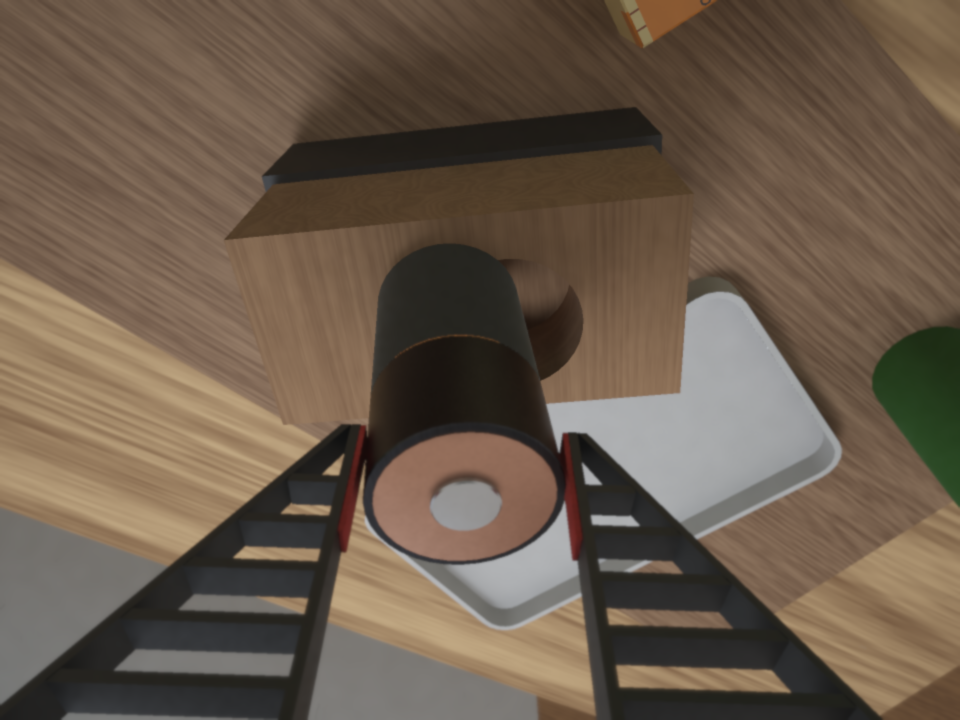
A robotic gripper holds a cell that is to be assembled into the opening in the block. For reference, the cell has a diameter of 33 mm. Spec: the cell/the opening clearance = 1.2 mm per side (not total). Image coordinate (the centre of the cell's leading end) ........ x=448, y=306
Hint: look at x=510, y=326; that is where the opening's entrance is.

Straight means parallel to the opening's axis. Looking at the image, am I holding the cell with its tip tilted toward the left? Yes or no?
Yes

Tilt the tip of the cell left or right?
Right

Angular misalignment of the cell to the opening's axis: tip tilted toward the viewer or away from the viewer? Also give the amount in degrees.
Toward, 3.9 degrees

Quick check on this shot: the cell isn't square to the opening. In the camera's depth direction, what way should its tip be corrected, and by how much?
Away from the camera, 3.9°

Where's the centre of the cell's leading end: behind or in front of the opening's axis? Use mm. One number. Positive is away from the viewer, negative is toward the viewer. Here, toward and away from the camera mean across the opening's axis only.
-6.2

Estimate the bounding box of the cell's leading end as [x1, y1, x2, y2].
[377, 242, 517, 363]

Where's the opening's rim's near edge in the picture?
x=512, y=258

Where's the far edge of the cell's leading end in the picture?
x=449, y=363

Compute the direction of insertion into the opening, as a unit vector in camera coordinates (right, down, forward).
[0.01, -0.53, 0.85]

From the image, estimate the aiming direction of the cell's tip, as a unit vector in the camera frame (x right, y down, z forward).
[-0.08, -0.59, 0.81]

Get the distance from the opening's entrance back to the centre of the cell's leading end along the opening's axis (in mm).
1.8 mm

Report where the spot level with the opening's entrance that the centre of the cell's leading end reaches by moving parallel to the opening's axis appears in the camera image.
x=448, y=303

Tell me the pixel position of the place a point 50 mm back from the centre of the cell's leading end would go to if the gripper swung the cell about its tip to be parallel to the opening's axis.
x=435, y=440
